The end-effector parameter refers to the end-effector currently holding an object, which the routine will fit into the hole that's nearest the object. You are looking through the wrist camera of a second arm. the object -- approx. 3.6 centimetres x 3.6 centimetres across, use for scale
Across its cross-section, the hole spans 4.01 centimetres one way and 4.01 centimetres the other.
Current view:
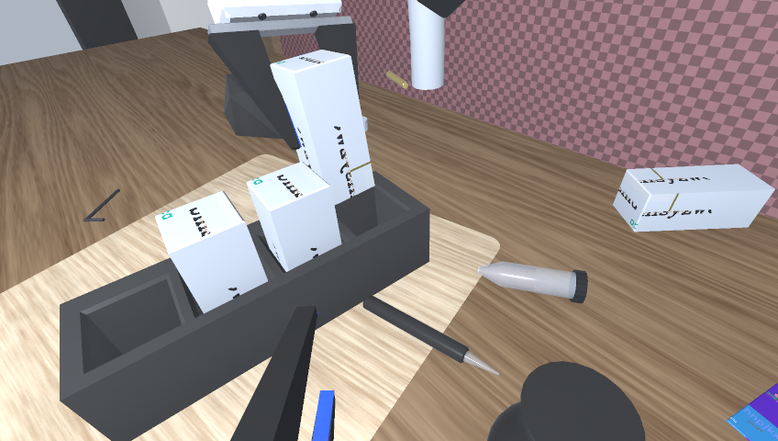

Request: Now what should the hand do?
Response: Swing the object's top 4 degrees right and 3 degrees toward the camera, pivoting on its bottom. Shift the object 16 mm right and 21 mm toward the camera. Then push it straight in.
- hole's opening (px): (366, 206)
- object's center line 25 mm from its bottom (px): (333, 156)
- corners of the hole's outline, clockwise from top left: (326, 205), (373, 184), (407, 208), (357, 233)
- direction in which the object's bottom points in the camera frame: [0.14, 0.80, 0.58]
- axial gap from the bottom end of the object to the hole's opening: 4 mm
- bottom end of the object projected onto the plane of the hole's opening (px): (341, 192)
